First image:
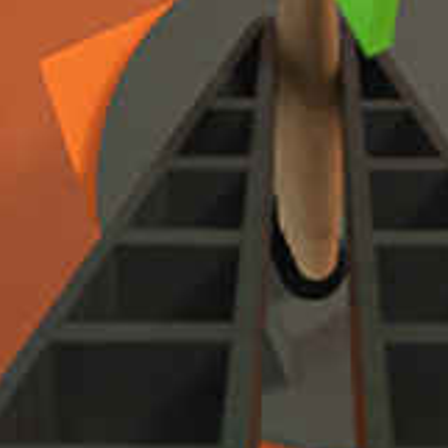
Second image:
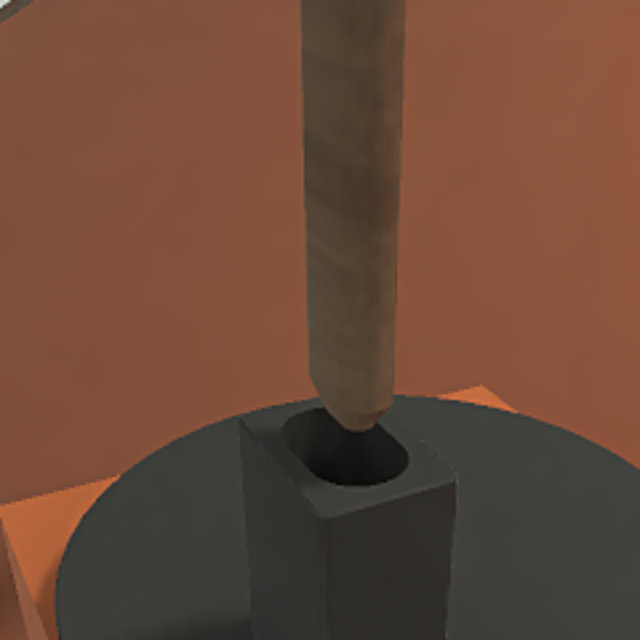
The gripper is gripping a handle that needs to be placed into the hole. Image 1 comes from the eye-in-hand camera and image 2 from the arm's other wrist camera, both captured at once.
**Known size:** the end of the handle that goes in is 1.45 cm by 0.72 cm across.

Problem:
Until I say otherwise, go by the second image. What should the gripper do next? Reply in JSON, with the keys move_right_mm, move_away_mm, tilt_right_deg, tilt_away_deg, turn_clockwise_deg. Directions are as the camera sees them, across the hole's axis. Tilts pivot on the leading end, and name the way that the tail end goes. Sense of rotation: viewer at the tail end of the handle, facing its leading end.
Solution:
{"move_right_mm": -0.8, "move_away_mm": 1.8, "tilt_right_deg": 0, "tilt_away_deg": 0, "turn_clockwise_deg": -1}

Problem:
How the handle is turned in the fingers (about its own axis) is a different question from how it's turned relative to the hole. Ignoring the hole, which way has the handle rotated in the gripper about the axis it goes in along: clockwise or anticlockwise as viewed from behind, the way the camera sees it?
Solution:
anticlockwise

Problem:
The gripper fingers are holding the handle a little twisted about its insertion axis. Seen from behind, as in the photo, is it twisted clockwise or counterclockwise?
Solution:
Counterclockwise

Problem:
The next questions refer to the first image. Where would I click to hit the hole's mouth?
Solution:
[303, 241]

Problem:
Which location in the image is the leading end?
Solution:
[307, 243]

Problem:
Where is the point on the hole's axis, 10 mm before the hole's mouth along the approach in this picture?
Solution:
[303, 224]

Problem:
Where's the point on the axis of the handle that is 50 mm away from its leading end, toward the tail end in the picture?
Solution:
[307, 141]

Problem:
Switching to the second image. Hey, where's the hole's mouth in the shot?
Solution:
[343, 444]

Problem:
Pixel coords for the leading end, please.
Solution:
[349, 414]

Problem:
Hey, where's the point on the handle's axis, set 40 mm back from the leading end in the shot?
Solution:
[351, 71]

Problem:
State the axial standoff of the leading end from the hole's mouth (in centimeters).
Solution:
0.6 cm

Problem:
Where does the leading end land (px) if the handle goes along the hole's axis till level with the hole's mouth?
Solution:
[349, 451]

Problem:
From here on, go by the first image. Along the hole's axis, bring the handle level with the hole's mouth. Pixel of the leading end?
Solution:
[307, 252]
